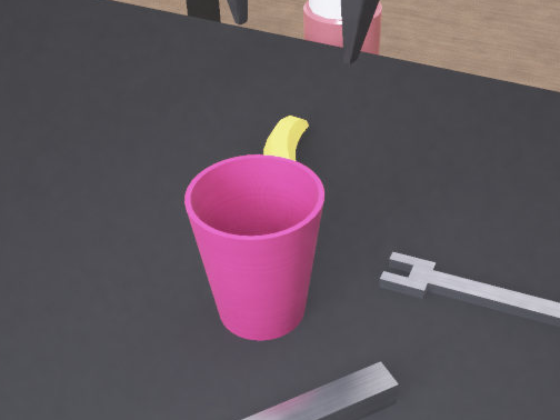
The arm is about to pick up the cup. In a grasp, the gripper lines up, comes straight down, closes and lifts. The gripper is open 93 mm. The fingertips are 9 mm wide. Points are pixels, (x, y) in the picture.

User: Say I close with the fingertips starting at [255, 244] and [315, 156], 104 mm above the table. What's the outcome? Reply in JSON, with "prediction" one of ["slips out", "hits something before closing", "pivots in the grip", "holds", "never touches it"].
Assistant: {"prediction": "never touches it"}
